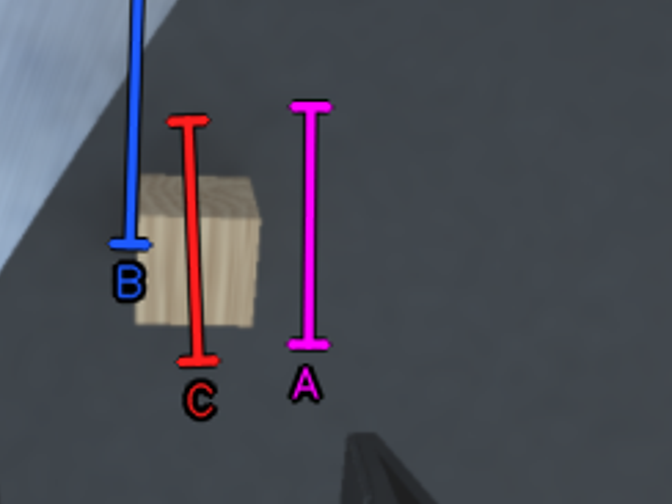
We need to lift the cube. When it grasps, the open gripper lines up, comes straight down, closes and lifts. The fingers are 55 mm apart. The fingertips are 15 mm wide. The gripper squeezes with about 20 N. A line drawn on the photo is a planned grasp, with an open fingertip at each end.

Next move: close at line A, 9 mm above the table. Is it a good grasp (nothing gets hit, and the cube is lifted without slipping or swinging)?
No.
